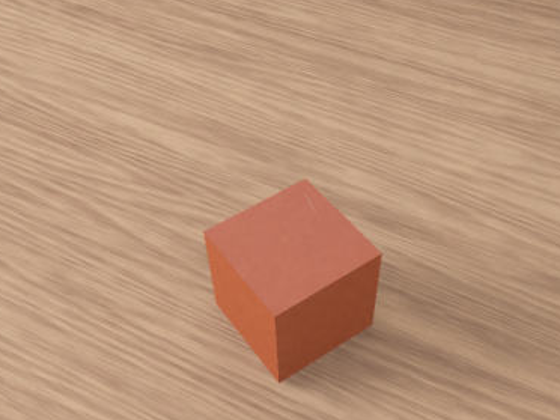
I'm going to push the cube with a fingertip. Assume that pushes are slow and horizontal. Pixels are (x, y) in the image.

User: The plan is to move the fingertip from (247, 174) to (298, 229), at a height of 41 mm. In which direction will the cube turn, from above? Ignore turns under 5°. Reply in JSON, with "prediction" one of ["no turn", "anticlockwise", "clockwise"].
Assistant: {"prediction": "clockwise"}
